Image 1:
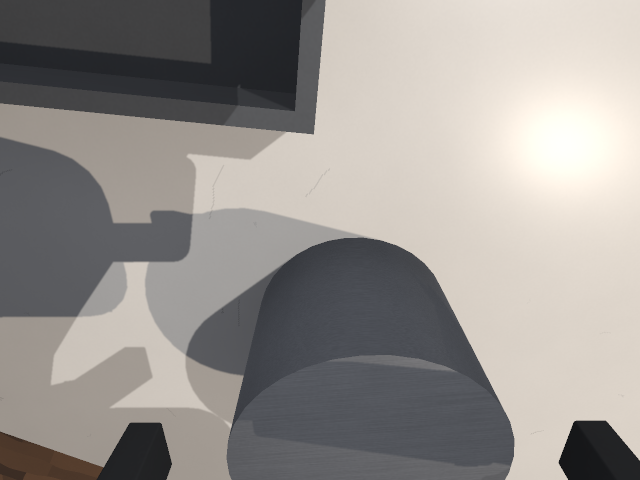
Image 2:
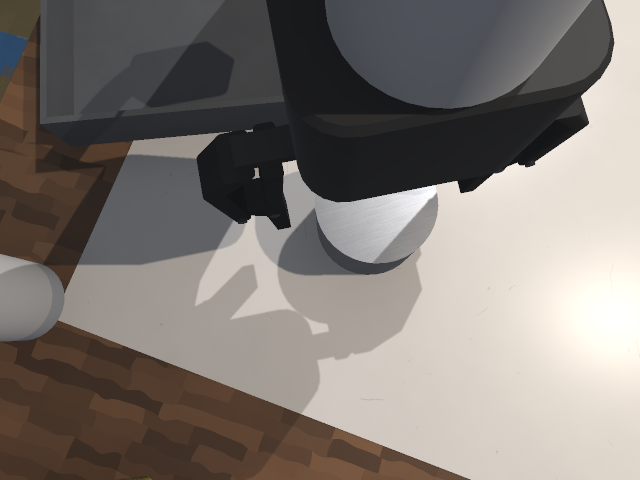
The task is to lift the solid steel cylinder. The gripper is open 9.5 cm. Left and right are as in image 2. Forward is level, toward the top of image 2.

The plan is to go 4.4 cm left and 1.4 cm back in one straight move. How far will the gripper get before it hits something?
About 1.5 cm
